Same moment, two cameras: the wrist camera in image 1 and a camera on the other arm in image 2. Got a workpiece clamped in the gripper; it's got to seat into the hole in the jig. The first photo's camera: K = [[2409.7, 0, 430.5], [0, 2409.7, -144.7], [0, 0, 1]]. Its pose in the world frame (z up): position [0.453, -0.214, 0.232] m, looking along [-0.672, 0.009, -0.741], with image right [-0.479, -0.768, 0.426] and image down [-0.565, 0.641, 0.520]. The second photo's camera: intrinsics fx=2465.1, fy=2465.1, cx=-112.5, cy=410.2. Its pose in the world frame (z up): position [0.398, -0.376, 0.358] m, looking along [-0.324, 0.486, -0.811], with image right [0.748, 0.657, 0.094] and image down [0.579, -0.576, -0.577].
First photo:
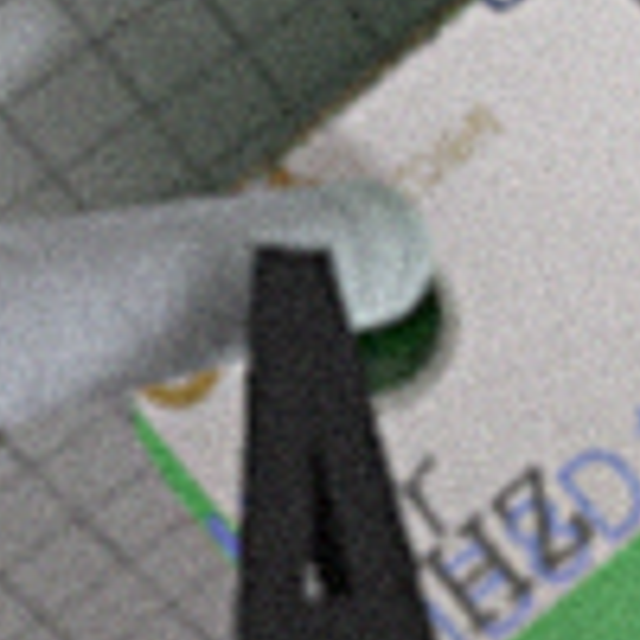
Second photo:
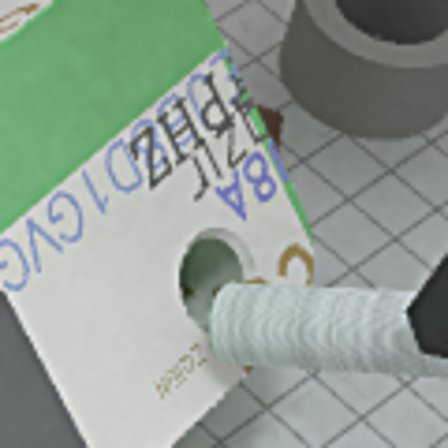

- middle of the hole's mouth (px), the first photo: (365, 321)
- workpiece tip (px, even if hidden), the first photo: (370, 249)
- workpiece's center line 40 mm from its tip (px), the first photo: (99, 305)
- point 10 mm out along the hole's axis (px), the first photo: (355, 345)
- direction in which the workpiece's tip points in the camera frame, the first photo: [0.36, 0.07, 0.93]
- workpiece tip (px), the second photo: (221, 322)
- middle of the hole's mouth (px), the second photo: (218, 281)
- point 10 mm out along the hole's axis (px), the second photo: (275, 278)
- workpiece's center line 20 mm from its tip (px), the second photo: (369, 331)
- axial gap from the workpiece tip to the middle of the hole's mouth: 0.15 cm
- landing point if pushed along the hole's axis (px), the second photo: (213, 323)
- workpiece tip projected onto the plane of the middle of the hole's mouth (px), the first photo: (372, 247)
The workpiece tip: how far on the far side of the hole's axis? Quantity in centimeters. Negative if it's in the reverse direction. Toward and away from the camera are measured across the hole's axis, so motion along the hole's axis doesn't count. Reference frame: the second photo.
-0.13
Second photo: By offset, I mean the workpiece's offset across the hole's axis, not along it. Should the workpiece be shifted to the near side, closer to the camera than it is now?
No
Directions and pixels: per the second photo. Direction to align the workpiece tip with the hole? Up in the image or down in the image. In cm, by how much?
up, 0.52 cm
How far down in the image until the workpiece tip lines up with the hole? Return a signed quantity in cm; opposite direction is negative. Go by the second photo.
-0.52
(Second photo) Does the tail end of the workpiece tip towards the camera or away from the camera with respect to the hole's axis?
away
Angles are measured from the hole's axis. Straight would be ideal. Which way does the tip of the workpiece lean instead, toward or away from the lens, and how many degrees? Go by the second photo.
Toward the lens, 18°
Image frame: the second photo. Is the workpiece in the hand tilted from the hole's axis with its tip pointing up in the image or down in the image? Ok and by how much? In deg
up, 5 degrees
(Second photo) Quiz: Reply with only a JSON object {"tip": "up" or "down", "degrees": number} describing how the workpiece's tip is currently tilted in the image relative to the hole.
{"tip": "up", "degrees": 5}
